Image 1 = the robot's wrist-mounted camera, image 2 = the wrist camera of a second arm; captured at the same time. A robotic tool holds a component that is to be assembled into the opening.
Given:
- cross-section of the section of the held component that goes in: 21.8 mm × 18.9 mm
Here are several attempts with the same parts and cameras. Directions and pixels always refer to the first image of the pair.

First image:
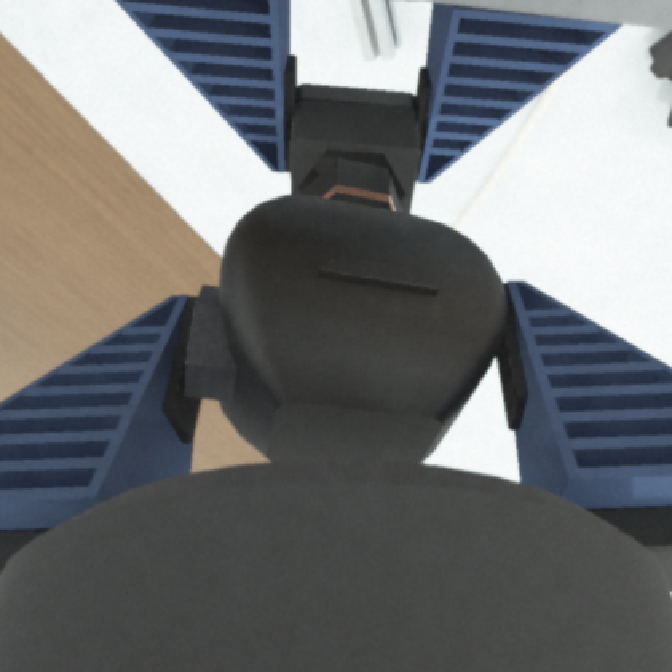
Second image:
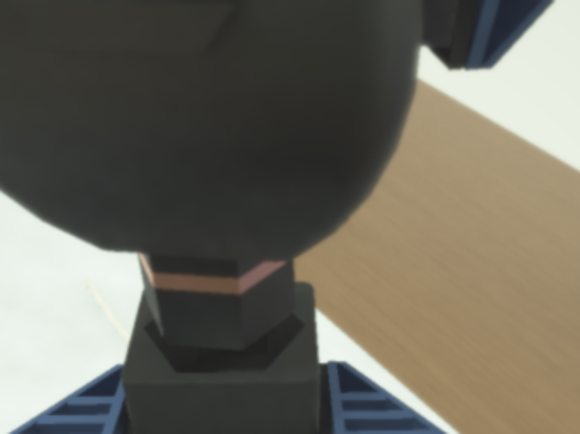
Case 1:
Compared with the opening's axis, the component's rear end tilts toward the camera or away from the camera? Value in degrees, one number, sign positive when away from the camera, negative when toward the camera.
0

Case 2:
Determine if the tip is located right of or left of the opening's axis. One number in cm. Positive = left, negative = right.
0.0

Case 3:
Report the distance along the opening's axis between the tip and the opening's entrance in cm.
0.5 cm

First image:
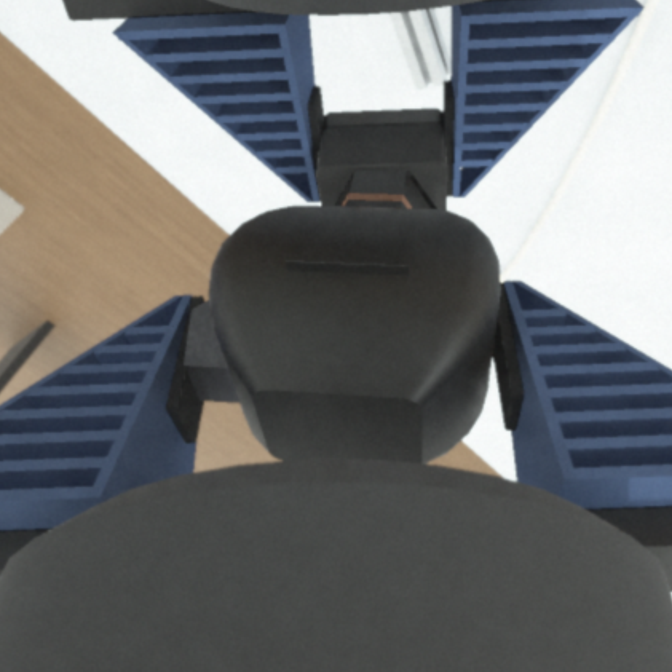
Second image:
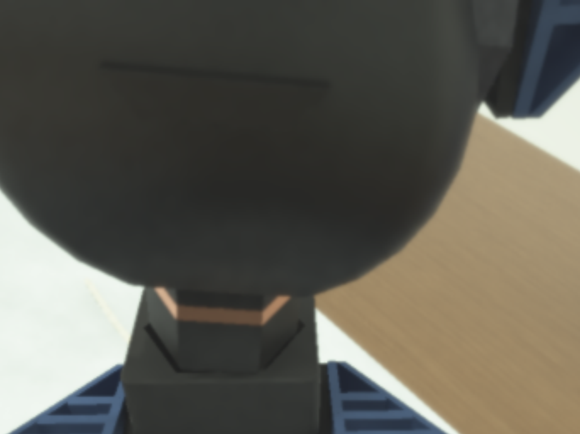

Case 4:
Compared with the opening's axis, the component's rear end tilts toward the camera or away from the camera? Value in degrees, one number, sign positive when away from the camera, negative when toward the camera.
-2

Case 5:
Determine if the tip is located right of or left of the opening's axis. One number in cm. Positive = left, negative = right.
0.0

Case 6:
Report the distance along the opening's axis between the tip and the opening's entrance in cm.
0.1 cm
